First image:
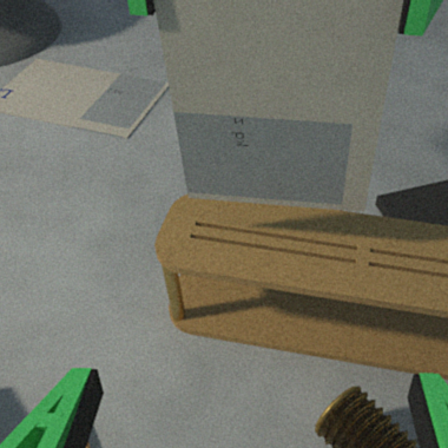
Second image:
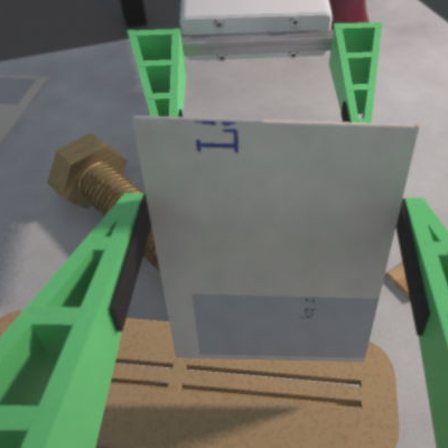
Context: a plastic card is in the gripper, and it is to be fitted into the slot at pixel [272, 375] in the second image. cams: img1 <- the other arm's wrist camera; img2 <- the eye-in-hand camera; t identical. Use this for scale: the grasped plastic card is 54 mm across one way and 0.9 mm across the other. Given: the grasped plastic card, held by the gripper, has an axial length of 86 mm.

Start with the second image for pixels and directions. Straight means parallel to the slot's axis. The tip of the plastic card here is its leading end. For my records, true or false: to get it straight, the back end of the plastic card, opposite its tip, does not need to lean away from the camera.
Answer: True
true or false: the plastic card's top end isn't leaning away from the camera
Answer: false
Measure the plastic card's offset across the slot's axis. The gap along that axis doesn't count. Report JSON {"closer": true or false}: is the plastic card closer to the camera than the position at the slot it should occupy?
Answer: {"closer": true}
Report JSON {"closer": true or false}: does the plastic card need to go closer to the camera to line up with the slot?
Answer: {"closer": false}
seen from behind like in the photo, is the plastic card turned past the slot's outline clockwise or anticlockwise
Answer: anticlockwise
